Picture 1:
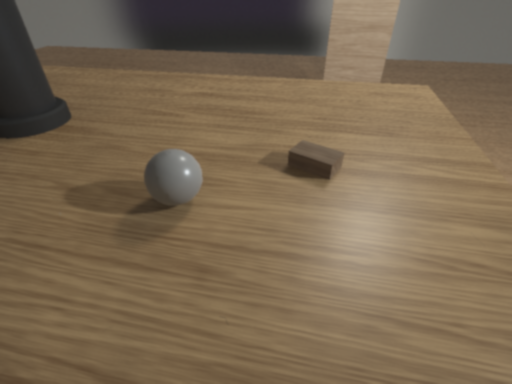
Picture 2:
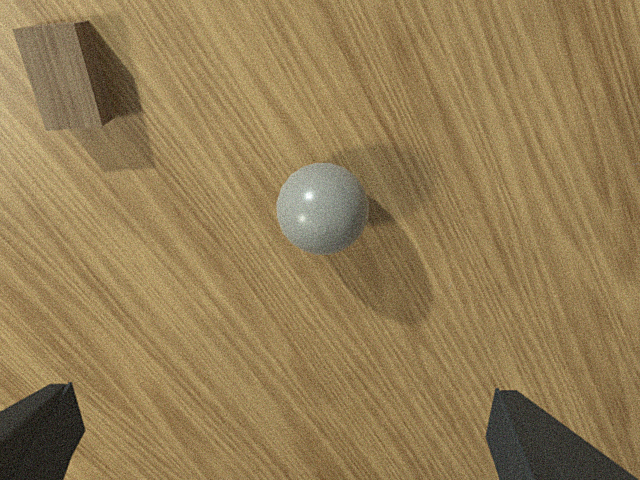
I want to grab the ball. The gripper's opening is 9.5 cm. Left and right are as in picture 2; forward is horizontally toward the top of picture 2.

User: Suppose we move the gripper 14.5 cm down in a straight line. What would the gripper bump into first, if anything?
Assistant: Nothing
